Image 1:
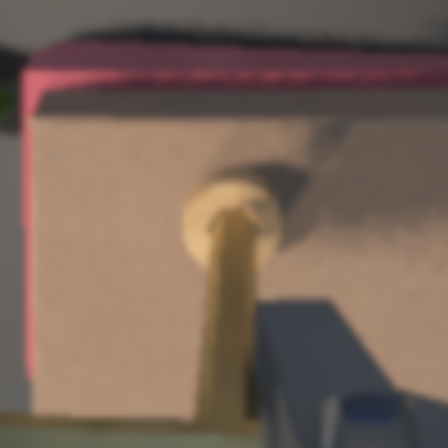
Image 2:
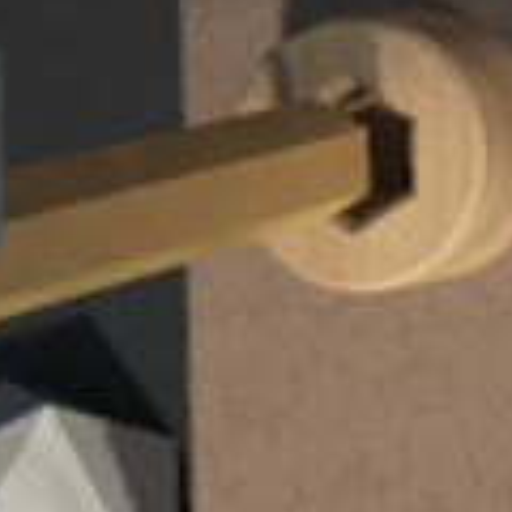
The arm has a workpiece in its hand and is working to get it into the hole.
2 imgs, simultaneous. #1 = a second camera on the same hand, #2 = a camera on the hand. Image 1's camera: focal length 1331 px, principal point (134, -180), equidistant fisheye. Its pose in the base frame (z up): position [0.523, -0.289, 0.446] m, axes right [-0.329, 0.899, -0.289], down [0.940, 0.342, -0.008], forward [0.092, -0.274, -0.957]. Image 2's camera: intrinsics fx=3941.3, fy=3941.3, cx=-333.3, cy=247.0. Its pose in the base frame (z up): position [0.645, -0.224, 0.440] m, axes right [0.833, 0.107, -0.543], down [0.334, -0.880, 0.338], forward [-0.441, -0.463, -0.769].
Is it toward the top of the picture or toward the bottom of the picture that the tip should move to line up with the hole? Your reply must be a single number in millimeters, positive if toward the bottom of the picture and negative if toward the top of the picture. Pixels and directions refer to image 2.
-0.1

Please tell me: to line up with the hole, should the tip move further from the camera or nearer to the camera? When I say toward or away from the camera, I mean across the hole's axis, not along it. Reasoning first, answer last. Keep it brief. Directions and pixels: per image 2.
Image 2: tip at (320, 159), hole at (351, 153)
Image 1: tip at (234, 228), hole at (234, 229)
Let g be the gap along the axis, d the offset away from image 2's camera, and s the offset downward in image 2
s ≈ 0.1 mm
In image 2 it looks 1.5 mm out along the axis: 0.43 g + 0.9 d = 1.5
In image 1 it looks -0.1 mm out along the axis: 0.3 g - 0.95 d - 0.07 s = -0.1
Solving: g = 2.0 mm, d = 0.7 mm
Answer: Nearer

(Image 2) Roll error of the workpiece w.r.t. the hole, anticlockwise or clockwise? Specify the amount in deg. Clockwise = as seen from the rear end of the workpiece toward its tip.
0°
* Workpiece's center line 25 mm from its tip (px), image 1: (232, 289)
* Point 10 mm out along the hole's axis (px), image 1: (238, 251)
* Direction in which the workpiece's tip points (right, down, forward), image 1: [0.08, 0.01, 1.00]
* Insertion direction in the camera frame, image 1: [0.02, 0.01, 1.00]
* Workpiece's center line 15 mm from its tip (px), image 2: (178, 197)
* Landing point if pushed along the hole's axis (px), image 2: (337, 157)
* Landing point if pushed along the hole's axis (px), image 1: (233, 224)
